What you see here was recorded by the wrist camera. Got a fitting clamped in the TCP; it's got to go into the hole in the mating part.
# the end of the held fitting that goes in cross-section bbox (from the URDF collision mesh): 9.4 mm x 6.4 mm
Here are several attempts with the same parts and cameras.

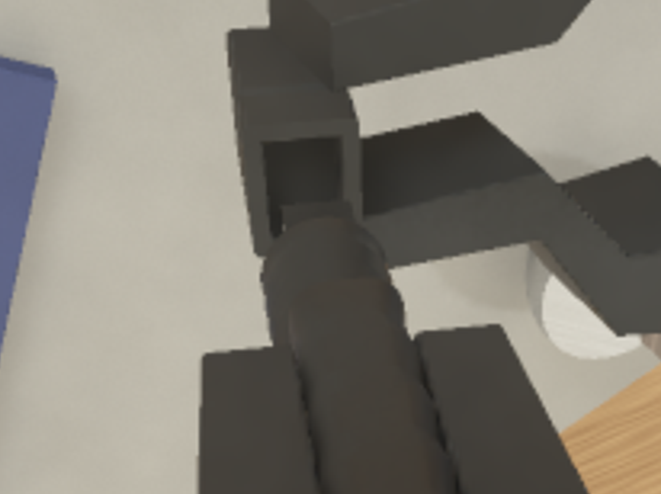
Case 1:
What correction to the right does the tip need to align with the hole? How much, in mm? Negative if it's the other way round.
0.0
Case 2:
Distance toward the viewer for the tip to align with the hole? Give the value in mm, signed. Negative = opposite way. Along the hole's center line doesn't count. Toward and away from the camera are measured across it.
0.0
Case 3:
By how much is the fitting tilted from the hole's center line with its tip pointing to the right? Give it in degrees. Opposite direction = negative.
0
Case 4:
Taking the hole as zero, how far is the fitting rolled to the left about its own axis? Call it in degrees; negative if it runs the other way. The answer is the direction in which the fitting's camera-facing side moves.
0
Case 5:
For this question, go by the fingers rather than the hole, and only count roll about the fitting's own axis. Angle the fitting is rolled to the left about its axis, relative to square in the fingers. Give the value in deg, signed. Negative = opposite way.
0
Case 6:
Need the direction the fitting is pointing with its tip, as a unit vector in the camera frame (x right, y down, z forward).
[-0.16, -0.70, 0.69]

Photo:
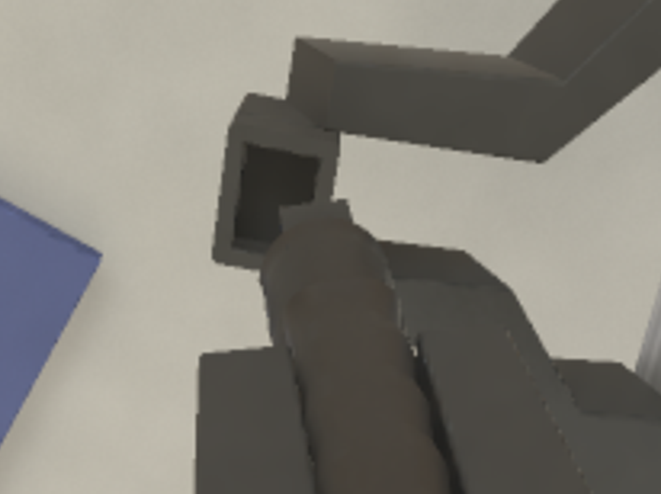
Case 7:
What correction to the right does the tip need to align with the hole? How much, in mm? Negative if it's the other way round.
-4.6
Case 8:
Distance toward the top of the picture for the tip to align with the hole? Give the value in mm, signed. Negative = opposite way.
+1.2
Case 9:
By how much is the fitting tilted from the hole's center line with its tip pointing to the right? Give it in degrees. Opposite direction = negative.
-7
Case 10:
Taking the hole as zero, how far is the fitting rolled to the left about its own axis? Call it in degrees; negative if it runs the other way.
+17
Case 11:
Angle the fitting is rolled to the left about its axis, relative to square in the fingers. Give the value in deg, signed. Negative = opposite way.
+3
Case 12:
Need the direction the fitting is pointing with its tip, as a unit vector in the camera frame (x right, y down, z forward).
[-0.16, -0.70, 0.69]

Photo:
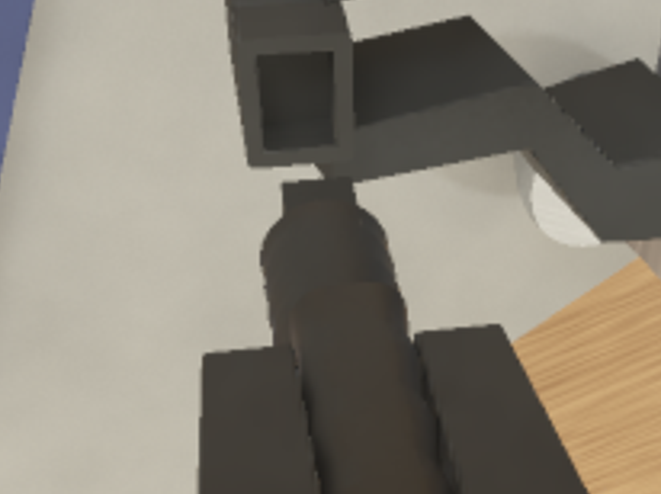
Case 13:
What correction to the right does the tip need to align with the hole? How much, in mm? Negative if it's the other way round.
+0.4
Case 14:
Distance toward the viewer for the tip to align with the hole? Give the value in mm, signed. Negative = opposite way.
+0.1
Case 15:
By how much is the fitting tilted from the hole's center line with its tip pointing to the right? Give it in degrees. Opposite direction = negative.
0
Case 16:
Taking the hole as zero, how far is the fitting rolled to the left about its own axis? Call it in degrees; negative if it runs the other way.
0
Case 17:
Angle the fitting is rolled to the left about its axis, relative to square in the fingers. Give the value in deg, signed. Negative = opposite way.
0
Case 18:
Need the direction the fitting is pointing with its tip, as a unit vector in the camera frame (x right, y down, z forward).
[-0.16, -0.77, 0.61]

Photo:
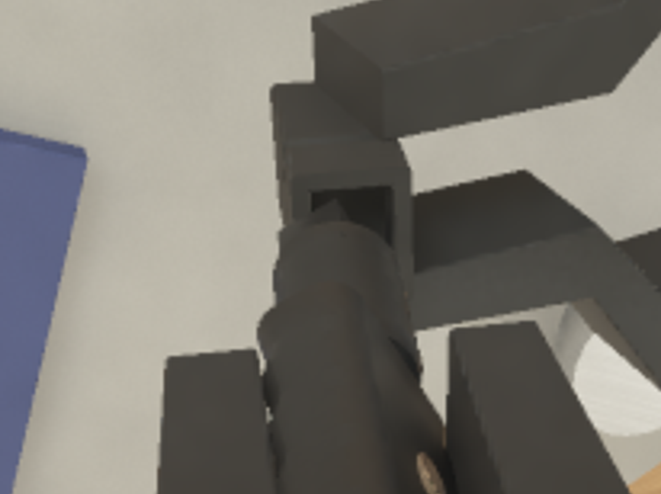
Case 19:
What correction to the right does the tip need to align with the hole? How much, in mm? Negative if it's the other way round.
+2.3
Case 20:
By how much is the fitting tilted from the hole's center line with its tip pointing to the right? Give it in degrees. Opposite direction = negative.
+2
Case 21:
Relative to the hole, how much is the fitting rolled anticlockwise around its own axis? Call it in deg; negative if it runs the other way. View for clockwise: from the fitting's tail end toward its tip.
+27
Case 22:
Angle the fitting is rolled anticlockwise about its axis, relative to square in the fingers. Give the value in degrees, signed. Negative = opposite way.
+27
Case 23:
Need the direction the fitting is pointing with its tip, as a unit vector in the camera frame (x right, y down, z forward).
[-0.13, -0.69, 0.71]

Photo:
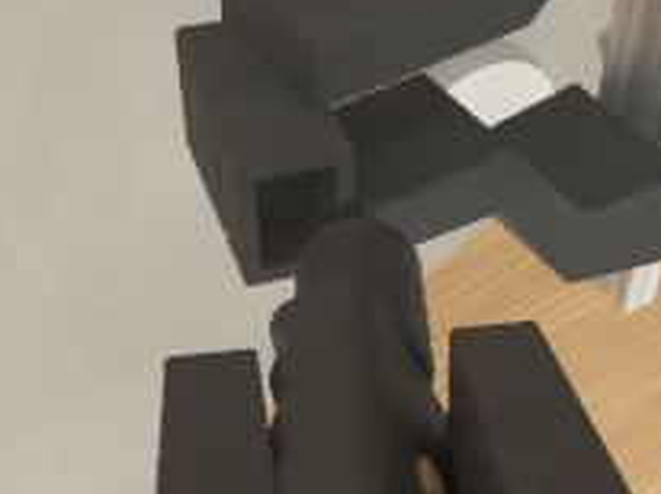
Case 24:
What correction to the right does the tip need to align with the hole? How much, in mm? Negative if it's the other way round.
-3.9
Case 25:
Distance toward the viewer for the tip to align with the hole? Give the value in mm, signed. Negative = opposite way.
+1.7
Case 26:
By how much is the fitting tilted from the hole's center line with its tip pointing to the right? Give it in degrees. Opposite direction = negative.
+12
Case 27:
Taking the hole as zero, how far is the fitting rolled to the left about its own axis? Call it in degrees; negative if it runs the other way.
+27
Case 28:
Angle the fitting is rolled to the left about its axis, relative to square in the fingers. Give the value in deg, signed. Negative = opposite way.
+26
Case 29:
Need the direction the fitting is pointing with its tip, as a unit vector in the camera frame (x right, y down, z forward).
[-0.06, -0.70, 0.71]

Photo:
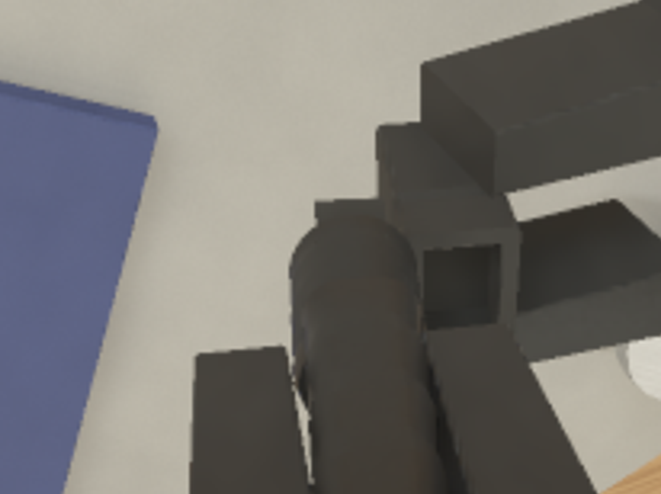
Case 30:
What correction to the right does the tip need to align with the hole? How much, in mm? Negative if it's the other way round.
+9.1
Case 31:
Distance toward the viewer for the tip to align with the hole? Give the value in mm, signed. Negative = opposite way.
-9.3
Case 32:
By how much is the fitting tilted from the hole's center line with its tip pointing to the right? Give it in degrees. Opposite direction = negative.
+3
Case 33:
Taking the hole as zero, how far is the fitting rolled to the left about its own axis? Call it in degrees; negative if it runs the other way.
0
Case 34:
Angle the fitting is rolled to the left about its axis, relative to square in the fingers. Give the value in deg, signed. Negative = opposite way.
0
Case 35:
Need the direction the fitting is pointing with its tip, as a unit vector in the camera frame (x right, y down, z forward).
[-0.08, -0.72, 0.69]

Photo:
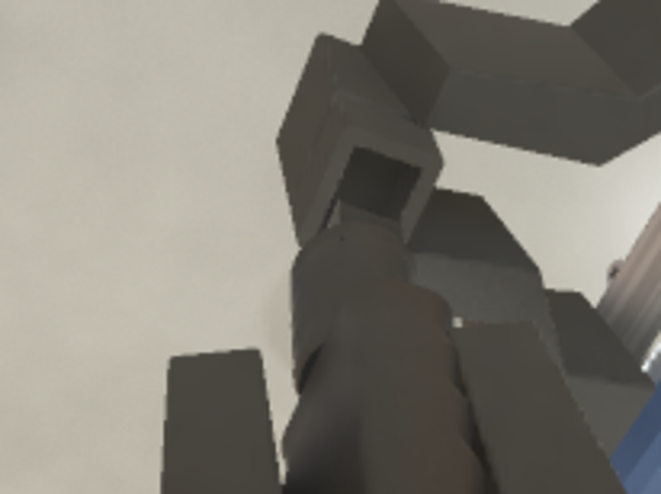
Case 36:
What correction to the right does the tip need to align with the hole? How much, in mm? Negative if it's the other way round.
+3.1
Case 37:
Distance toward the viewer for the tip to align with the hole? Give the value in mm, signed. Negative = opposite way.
-3.6
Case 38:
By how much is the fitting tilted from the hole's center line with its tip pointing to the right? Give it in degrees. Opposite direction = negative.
+4
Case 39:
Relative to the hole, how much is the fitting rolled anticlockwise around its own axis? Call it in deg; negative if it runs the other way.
+1
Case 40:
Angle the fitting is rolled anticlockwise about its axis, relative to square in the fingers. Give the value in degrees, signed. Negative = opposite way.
-24
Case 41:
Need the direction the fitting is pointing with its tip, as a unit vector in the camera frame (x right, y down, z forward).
[-0.08, -0.68, 0.72]

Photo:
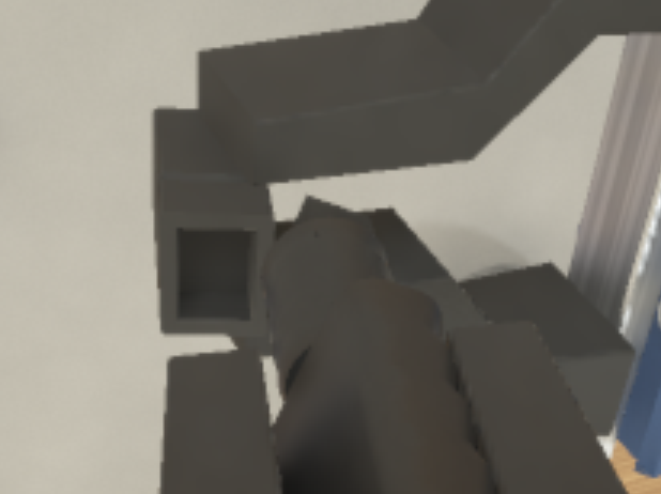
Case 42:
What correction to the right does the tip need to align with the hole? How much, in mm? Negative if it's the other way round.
-10.4
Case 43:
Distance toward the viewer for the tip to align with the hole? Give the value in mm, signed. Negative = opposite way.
-7.1
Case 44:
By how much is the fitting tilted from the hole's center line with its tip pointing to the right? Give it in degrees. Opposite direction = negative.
0
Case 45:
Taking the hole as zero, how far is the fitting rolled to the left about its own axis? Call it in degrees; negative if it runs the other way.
-19
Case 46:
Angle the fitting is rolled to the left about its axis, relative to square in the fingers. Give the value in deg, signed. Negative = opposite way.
-26
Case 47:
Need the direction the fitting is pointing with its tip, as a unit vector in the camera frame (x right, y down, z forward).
[-0.16, -0.70, 0.69]
